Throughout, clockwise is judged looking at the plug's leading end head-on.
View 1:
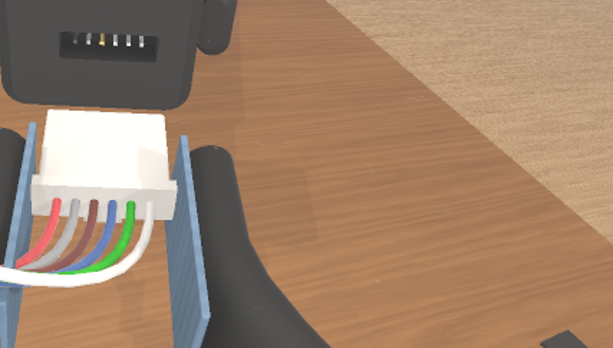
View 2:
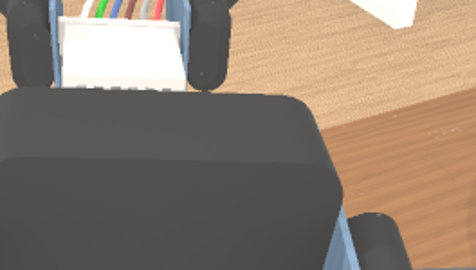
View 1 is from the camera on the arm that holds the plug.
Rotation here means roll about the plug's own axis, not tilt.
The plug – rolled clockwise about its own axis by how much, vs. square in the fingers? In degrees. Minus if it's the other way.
+2.8
